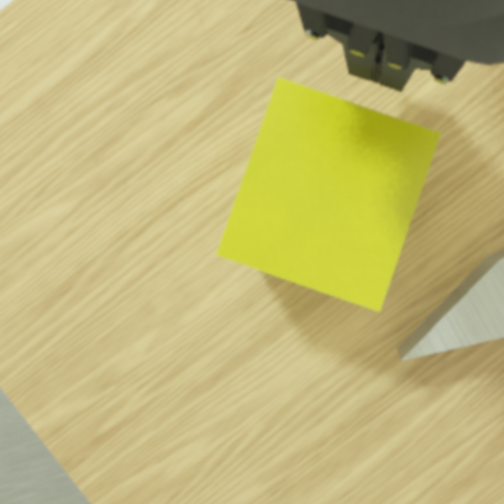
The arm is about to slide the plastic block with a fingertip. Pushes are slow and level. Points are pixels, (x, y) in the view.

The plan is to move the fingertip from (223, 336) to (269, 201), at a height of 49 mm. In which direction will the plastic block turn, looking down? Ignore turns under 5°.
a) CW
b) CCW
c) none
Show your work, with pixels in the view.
In the view, it goes mostly up.
The center of mass is at (331, 199).
The push's line passes left of the center of mass.
Pushing up, left of the center of mass, turns it clockwise.
Answer: a
